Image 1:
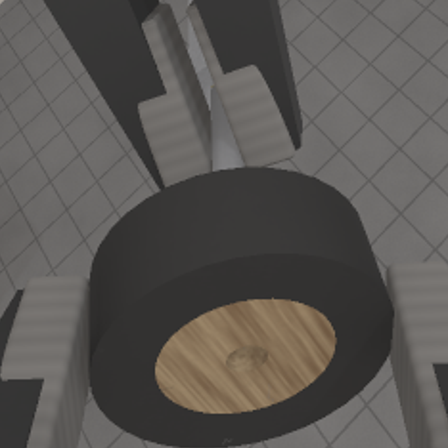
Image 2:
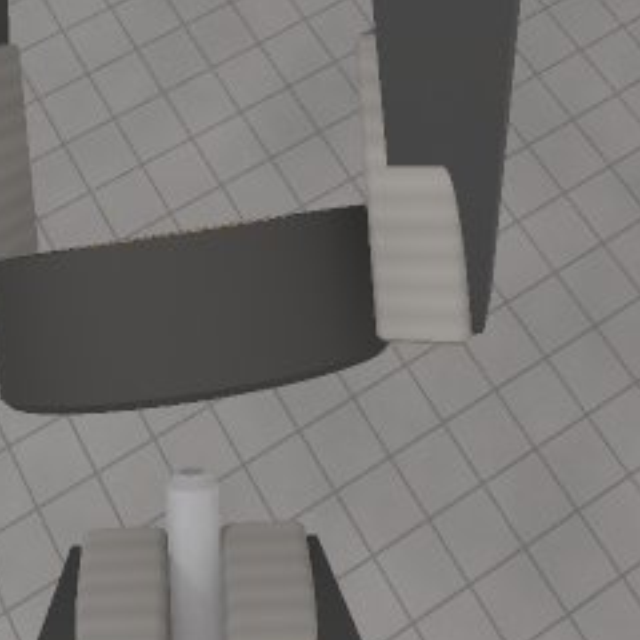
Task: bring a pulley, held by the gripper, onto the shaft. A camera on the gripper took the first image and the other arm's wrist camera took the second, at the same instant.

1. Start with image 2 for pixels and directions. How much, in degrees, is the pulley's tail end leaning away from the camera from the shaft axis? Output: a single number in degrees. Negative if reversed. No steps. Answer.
3
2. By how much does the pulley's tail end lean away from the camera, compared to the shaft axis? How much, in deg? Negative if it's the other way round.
3
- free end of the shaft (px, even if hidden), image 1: (229, 200)
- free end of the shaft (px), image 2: (191, 471)
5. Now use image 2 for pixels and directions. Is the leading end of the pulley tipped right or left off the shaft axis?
right
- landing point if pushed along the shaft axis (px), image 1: (227, 210)
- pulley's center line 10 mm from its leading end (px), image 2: (181, 266)
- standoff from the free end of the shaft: 9 mm
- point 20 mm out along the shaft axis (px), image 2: (181, 255)
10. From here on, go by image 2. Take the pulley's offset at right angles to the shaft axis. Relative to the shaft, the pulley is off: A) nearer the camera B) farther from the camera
B
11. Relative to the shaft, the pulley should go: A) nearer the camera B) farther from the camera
A
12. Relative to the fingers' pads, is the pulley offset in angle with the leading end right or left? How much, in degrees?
right, 8°
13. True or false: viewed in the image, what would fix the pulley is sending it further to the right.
False
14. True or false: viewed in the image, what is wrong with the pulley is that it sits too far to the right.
True
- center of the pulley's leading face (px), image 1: (230, 263)
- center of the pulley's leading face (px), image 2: (197, 371)
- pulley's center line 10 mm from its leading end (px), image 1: (242, 333)
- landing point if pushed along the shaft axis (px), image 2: (201, 466)
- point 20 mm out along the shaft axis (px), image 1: (236, 333)
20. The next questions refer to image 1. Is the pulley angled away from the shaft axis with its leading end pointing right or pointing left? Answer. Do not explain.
left
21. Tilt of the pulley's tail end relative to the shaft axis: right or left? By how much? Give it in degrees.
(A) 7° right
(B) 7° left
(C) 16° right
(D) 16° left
A
